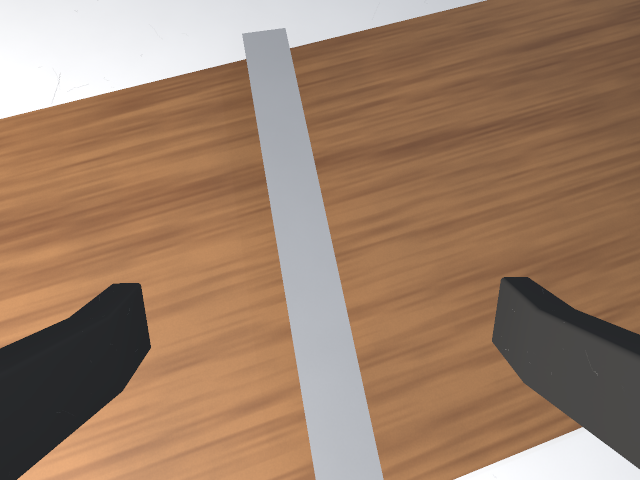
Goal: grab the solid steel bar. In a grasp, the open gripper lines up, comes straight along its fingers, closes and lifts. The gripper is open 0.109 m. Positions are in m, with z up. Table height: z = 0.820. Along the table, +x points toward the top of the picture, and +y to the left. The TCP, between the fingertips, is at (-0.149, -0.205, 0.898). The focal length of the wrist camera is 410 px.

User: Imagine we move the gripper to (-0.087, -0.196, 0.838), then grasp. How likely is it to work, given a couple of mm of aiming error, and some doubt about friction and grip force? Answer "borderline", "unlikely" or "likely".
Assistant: borderline

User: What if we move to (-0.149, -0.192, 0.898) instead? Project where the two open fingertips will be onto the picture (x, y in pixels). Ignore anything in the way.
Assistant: (102, 317) and (453, 310)
